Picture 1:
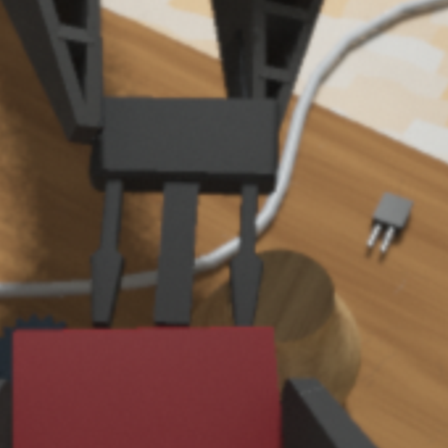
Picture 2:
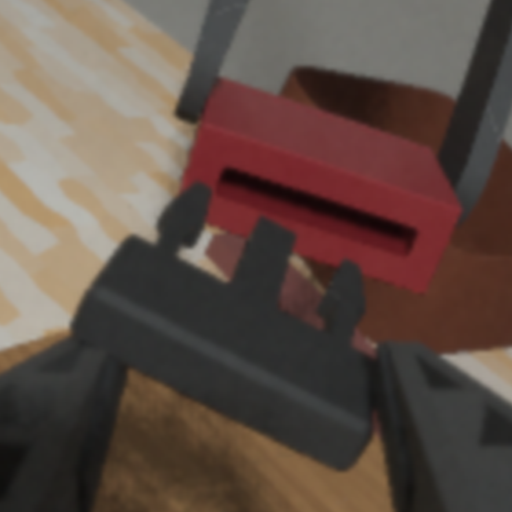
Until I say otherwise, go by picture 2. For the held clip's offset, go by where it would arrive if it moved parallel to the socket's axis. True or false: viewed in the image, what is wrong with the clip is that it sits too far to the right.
False
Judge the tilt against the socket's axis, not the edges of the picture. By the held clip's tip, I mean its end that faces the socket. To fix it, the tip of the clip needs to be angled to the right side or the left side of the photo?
It needs to be angled to the left side.
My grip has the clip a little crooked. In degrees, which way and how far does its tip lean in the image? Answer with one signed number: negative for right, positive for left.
-7°
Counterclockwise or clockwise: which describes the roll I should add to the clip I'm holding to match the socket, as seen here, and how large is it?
Counterclockwise, 8°.
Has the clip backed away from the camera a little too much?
Yes
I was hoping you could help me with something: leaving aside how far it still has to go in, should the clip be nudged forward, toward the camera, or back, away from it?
forward
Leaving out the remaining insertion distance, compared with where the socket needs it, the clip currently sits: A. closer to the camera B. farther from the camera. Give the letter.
B
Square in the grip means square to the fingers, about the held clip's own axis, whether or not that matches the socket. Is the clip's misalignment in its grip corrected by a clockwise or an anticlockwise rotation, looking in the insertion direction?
Anticlockwise
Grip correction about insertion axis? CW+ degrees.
-24°
